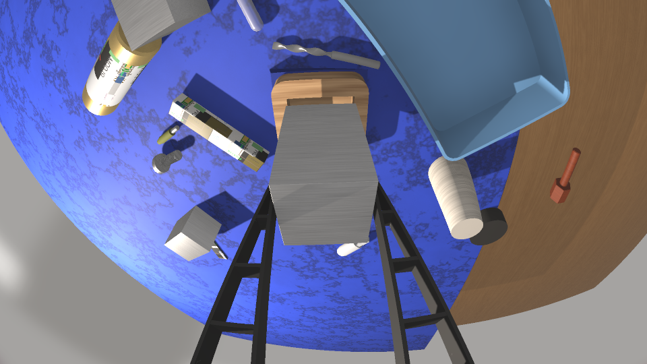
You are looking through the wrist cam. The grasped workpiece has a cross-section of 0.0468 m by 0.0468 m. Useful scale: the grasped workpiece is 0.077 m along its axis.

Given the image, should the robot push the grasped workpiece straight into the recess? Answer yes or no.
Yes. It's lined up and straight, so push it straight in.

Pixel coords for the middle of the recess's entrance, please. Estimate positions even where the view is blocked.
(321, 126)

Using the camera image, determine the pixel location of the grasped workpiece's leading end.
(321, 133)

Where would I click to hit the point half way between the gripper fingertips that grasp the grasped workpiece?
(323, 184)

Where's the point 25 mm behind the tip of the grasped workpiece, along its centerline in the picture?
(322, 154)

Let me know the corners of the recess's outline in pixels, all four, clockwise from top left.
(286, 98), (354, 96), (351, 150), (293, 152)

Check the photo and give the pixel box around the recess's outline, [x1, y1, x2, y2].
[286, 96, 354, 152]

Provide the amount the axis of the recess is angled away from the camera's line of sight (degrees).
30

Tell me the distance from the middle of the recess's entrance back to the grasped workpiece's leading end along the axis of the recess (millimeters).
10.7

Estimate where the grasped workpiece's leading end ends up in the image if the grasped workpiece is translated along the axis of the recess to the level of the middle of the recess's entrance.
(321, 126)
